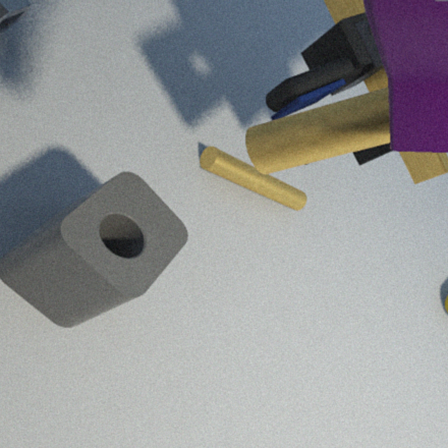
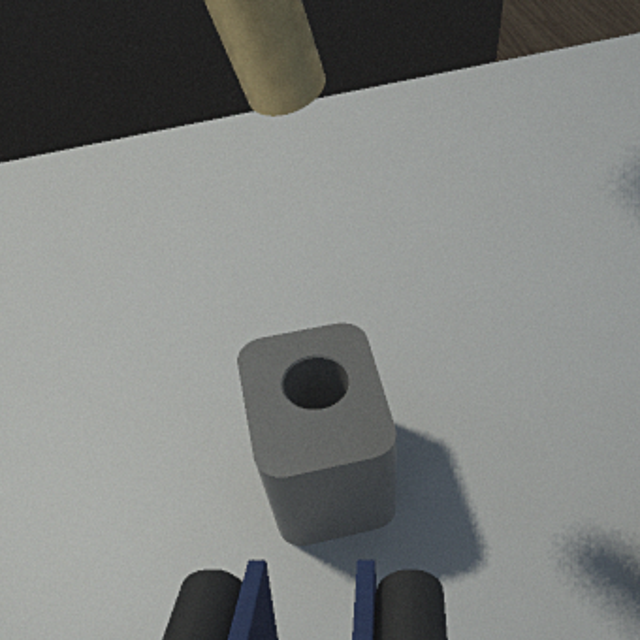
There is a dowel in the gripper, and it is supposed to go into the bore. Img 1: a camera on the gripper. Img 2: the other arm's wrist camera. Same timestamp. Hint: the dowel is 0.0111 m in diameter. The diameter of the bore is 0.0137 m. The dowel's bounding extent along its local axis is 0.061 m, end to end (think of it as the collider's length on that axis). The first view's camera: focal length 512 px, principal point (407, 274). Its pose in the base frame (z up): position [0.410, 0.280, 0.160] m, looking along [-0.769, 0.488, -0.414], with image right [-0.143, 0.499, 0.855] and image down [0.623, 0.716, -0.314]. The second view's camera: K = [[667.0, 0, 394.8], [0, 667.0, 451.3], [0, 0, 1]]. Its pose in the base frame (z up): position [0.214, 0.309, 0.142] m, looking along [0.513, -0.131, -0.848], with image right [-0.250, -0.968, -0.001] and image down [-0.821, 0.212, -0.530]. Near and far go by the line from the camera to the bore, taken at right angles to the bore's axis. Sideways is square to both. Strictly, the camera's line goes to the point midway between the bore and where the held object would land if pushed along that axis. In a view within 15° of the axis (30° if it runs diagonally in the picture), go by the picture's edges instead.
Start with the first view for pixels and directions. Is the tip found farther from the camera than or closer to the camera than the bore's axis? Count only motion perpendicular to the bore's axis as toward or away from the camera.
closer

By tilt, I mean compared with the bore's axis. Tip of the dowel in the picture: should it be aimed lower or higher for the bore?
lower

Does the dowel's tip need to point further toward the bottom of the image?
Yes

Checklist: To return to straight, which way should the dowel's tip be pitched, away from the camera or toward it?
The tip should be pitched 4° away from the camera.

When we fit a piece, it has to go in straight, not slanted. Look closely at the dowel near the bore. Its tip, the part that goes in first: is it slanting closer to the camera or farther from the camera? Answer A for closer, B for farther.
A
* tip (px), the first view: (259, 150)
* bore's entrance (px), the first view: (123, 235)
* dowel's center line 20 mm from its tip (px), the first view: (337, 129)
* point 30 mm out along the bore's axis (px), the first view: (194, 196)
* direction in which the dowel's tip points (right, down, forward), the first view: [-0.95, 0.17, 0.28]
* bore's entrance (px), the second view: (316, 381)
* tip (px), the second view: (286, 88)
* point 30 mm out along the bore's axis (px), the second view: (298, 272)
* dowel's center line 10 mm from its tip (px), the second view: (259, 14)
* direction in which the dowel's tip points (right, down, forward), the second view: [0.20, 0.45, 0.87]
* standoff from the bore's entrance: 58 mm
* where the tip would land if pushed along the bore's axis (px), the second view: (325, 362)
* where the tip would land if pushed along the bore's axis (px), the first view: (106, 237)

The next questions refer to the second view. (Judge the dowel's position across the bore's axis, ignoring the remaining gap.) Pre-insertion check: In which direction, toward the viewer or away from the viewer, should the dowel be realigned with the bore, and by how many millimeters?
Toward the viewer, 5 mm

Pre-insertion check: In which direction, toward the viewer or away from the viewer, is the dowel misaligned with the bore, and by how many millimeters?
Away from the viewer, 5 mm
